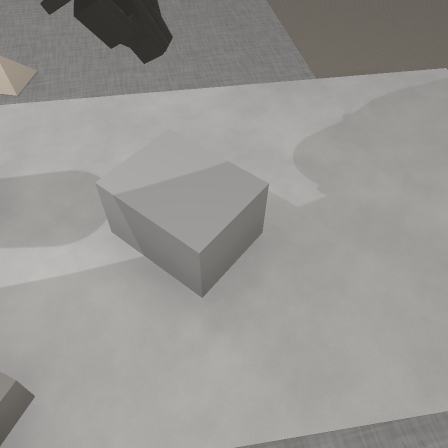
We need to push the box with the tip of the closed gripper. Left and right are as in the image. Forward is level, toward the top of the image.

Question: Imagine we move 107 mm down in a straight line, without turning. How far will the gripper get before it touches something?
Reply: About 61 mm
